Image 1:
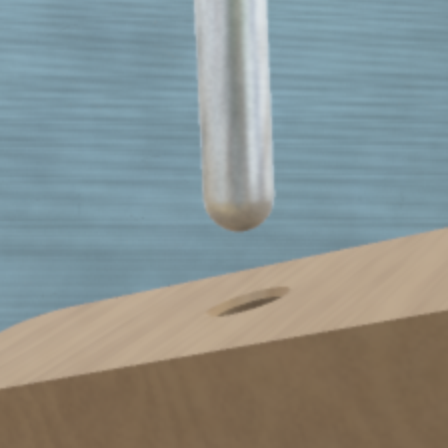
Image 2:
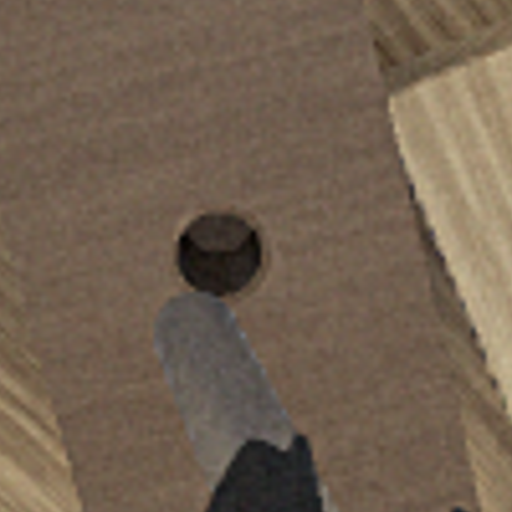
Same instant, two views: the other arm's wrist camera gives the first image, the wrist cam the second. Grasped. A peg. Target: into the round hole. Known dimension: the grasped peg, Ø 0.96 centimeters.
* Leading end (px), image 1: [240, 230]
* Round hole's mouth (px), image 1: [247, 301]
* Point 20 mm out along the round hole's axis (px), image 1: [205, 165]
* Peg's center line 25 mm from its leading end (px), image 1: [232, 43]
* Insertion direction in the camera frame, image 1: [0.30, 0.95, 0.07]
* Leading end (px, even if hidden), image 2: [188, 318]
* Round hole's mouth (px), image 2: [218, 255]
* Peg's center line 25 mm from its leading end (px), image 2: [230, 409]
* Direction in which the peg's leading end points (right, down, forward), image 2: [-0.20, -0.38, 0.90]
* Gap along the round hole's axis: 11 mm
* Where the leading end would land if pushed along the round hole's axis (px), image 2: [190, 301]
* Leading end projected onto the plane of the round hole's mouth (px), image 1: [263, 306]

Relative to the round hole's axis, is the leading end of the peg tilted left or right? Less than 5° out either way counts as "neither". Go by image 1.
Left

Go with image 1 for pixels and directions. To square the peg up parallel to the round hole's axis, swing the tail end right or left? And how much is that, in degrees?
Left, 15°

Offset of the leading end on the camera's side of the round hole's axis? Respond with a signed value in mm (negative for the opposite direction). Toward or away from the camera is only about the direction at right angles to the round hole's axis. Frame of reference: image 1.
6

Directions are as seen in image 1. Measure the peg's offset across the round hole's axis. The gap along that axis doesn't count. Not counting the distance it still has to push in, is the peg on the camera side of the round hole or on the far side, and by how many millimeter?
On the camera side, 6 mm.

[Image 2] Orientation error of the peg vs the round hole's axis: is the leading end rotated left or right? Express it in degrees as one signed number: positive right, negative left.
-10

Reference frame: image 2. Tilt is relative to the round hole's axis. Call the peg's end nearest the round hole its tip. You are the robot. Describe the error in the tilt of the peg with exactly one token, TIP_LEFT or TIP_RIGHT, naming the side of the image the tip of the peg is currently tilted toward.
TIP_LEFT
